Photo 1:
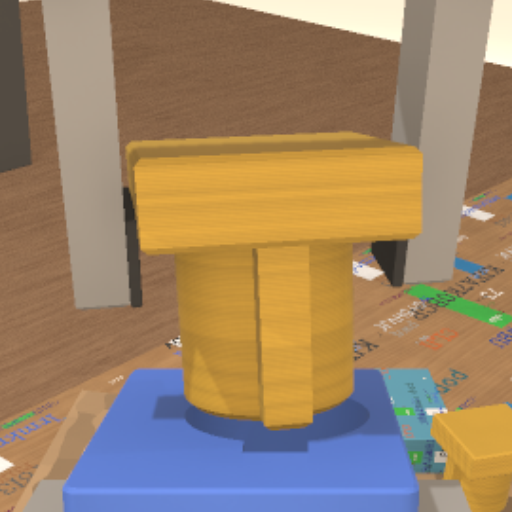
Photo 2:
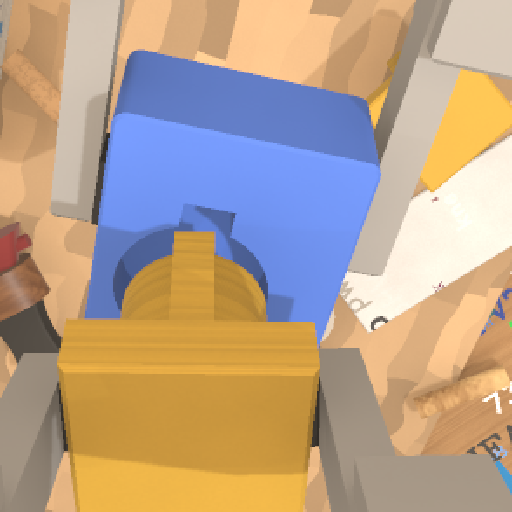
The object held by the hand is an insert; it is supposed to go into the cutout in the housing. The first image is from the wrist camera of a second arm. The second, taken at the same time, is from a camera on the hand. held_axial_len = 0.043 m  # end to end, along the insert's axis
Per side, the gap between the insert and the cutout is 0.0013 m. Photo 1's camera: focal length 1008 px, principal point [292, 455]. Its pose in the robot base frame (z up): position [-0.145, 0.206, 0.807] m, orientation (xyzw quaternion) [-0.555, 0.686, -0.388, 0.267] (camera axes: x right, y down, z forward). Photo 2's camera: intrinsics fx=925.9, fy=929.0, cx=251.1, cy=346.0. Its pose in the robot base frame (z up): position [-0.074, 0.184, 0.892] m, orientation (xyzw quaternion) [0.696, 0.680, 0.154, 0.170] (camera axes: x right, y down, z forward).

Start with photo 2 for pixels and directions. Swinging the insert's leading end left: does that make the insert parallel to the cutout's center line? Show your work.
Leading end at [194, 308]
30 mm back along its center line: [191, 408]
If it were straight, that would be at [185, 411]
The difference has a component of 5.5 px right
At about 5.43 px/mm, that's 5.5 / 5.43 = 1.0 mm
Its back end leans asin(1.0 / 30) = 2° that way, so its leading end points left
Answer: No

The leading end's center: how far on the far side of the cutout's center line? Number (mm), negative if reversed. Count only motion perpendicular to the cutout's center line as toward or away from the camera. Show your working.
Photo 2: leading end at [194, 308], cutout at [190, 291]
Photo 1: leading end at [269, 395], cutout at [277, 413]
Let g be the gap along the axis, d the offset away from photo 2's camera, and s the offset to the right in photo 2
s ≈ 1.1 mm
In photo 2 it looks 3.4 mm out along the axis: 0.62 g + 0.78 d = 3.4
In photo 1 it looks 3.2 mm out along the axis: 0.96 g + 0.29 d - 0.03 s = 3.2
Solving: g = 2.7 mm, d = 2.2 mm
Answer: 2.2

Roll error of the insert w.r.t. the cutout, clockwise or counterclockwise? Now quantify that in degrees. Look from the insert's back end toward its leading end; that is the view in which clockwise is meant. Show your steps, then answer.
Across its leading end, its midline runs from [129, 307] to [259, 309]
Matched to the cutout, that would run from [129, 298] to [258, 318]
So it's rolled about 10° counterclockwise
Answer: 10 deg counterclockwise

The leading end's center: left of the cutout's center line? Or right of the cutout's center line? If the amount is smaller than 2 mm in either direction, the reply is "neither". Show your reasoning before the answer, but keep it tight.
Leading end at [194, 308], cutout at [190, 291]
Gap along the axis ≈ 2.7 mm
Pushed straight in, it lands at [195, 300]
Its miss has a component of 5.4 px right
Scale that way ≈ 4.77 px/mm
Offset = 5.4 / 4.77 = 1.1 mm
Answer: neither
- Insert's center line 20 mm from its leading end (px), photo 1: [265, 282]
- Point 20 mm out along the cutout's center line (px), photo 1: [276, 300]
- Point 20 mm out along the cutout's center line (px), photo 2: [184, 355]
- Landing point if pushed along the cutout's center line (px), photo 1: [269, 409]
